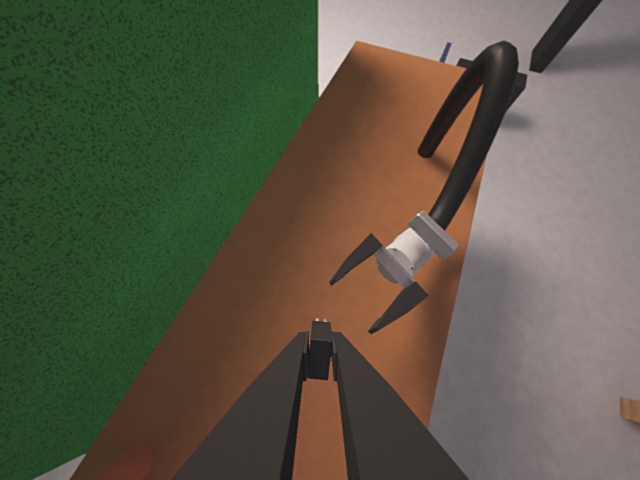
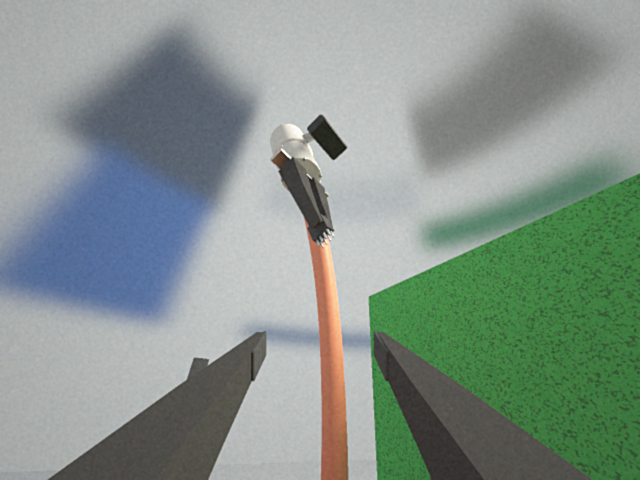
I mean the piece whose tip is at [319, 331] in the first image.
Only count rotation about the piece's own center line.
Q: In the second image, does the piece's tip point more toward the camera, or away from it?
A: toward
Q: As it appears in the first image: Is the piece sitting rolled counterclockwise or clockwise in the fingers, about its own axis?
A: clockwise
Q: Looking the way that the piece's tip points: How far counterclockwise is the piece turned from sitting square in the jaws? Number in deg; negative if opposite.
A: -6
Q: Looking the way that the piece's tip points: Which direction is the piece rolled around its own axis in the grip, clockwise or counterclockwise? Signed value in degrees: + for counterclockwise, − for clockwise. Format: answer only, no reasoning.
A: -6
